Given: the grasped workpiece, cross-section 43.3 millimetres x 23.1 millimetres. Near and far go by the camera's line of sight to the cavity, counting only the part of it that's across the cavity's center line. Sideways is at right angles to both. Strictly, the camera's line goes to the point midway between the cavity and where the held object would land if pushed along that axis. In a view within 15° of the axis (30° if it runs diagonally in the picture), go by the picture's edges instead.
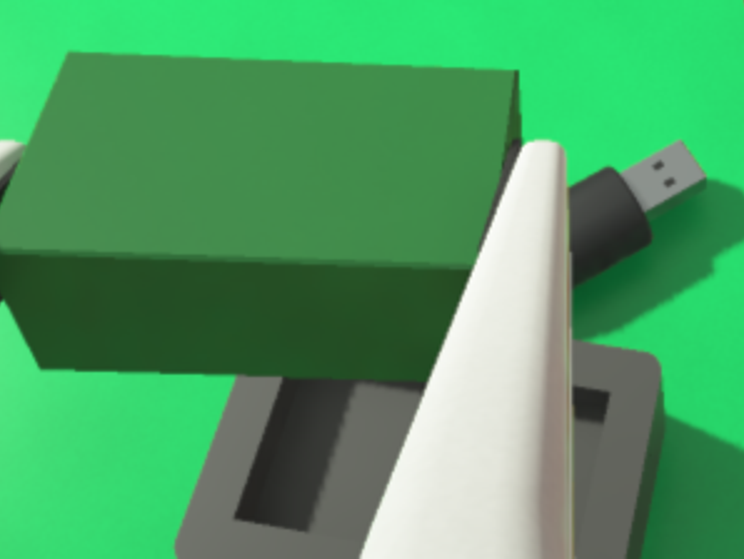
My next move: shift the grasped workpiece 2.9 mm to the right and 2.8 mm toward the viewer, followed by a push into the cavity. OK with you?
No. Tilt the grasped workpiece's rear end 8° to the left and 7° toward the viewer, pivoting on its leading end. Roll it 9° clockwise, as seen from its rear end. Then make that move, and guide it straight in.
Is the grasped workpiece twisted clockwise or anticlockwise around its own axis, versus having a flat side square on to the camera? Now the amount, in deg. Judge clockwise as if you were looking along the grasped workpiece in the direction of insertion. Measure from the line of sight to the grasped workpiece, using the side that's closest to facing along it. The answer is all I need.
Clockwise, 23°
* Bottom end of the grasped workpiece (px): x=298, y=275
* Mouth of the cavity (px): x=427, y=453
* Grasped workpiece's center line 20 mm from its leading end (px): x=267, y=153
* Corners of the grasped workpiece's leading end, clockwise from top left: x=114, y=175, x=525, y=190, x=501, y=385, x=40, y=372
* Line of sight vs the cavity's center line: 20°
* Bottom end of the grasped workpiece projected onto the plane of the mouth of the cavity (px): x=397, y=448
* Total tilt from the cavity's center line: 11°
